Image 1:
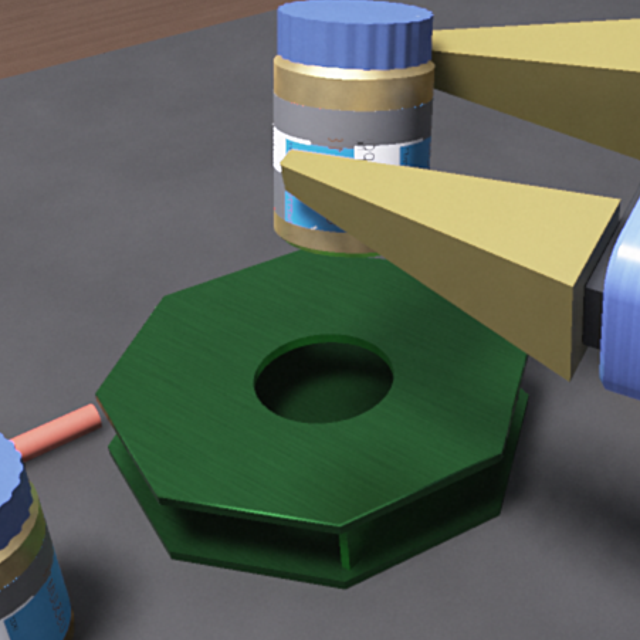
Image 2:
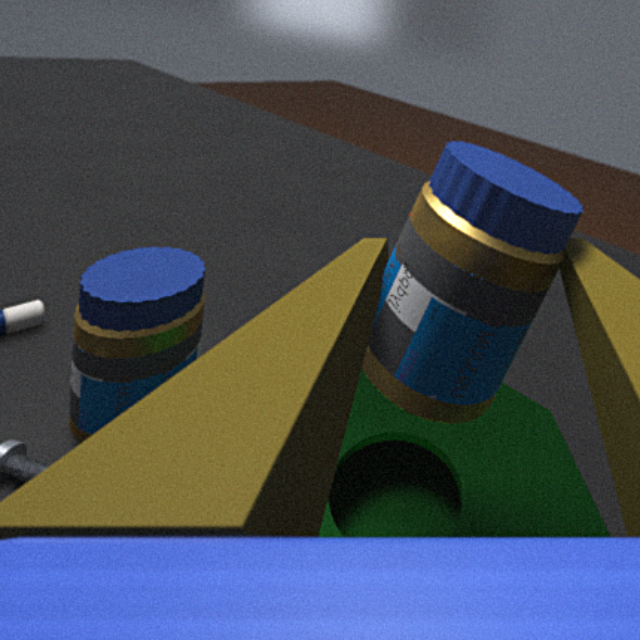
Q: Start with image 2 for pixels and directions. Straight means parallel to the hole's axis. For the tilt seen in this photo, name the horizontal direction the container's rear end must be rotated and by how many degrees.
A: Left, 13.7°
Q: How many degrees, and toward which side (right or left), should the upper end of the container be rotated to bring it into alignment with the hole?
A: 13.7° to the left
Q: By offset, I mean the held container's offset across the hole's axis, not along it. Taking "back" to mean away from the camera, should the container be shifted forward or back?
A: back
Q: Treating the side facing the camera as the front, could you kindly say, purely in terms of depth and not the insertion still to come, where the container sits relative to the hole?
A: In front of it
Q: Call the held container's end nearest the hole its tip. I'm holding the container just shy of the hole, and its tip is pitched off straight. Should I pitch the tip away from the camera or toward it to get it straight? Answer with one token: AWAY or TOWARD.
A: AWAY
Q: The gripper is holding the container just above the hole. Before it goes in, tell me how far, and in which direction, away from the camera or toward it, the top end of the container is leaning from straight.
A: 3.1 degrees, away from the camera
